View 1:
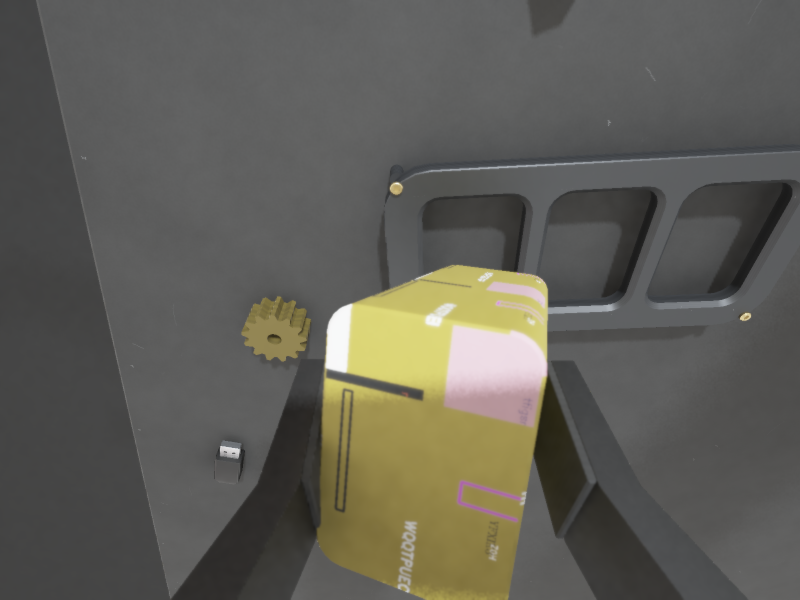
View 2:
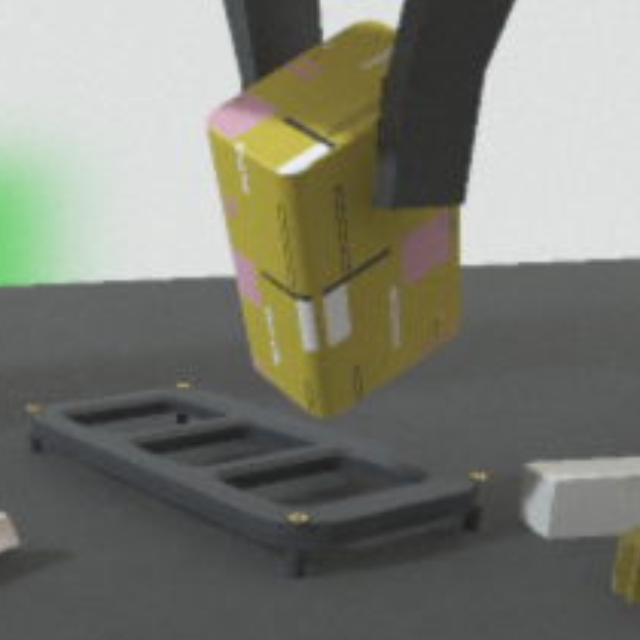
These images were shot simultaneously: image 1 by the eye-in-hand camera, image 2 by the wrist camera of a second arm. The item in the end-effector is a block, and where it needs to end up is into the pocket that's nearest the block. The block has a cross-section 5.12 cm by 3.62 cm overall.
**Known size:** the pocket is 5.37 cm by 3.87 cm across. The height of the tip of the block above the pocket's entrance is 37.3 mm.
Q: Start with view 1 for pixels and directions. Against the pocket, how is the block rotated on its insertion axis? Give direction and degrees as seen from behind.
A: Clockwise 4°

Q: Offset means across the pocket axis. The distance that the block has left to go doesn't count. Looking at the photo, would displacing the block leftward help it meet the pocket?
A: No

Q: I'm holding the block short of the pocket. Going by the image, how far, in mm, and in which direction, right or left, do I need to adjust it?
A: 2.6 mm, right

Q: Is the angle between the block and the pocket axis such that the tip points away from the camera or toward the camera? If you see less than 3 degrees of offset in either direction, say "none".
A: away

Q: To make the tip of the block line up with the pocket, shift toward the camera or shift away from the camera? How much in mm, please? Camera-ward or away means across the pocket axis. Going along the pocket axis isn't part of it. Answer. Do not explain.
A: toward, 7.9 mm

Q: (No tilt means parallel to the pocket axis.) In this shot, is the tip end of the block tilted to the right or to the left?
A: It's tilted to the right.

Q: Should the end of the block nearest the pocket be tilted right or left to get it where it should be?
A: left
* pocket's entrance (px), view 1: (471, 262)
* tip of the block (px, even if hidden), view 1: (482, 343)
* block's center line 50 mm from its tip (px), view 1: (451, 399)
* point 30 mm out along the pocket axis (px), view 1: (483, 311)
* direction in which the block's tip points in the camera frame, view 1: [0.33, -0.16, 0.93]
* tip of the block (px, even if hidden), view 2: (354, 345)
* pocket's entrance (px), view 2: (322, 475)
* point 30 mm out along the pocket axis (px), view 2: (329, 374)
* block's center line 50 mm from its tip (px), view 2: (339, 196)
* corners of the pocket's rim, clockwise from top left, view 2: (210, 474), (345, 447), (436, 476), (295, 508)
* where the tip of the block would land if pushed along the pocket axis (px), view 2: (345, 471)
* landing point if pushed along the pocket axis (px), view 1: (468, 279)

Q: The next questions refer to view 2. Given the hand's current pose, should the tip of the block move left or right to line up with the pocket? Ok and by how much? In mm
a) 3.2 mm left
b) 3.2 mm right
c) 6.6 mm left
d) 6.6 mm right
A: c

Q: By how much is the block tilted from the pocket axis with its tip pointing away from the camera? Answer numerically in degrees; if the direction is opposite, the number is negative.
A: 33

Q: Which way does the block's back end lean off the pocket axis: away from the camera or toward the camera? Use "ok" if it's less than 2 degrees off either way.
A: toward
